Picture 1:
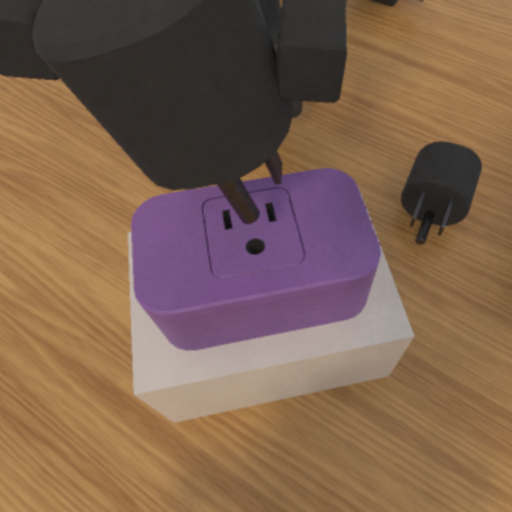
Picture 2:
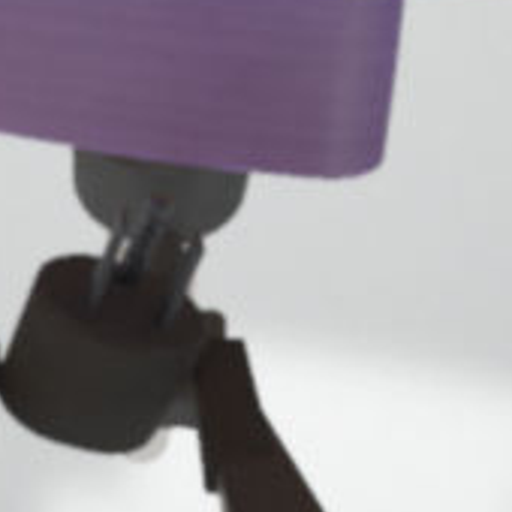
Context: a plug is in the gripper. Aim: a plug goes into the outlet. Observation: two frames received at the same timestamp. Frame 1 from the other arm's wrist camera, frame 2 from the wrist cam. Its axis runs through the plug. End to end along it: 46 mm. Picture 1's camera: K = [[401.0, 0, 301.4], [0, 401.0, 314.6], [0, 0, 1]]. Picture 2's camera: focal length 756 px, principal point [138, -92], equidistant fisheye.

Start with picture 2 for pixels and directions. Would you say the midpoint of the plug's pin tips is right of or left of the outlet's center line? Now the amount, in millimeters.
right, 2.4 mm
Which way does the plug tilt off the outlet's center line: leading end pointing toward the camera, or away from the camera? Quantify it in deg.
toward, 1 deg
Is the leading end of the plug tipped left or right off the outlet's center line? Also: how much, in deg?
right, 16 deg
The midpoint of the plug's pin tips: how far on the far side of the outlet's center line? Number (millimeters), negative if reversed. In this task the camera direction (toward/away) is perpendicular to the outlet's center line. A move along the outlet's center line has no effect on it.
4.8
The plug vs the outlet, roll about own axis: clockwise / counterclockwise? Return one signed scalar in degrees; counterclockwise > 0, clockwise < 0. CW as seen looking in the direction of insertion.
-14
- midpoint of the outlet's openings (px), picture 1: [251, 229]
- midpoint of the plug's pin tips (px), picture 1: [253, 196]
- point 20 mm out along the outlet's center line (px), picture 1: [242, 176]
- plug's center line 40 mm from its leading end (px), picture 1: [150, 21]
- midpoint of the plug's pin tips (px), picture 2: [162, 213]
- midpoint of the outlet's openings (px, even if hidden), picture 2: [155, 116]
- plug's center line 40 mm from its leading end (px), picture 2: [85, 383]
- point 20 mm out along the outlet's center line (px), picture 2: [146, 232]
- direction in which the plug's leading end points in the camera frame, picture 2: [0.35, -0.94, -0.06]
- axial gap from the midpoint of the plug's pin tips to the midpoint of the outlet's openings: 18.4 mm
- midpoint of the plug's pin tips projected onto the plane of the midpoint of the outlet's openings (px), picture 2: [172, 109]
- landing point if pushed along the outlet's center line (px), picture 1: [260, 243]
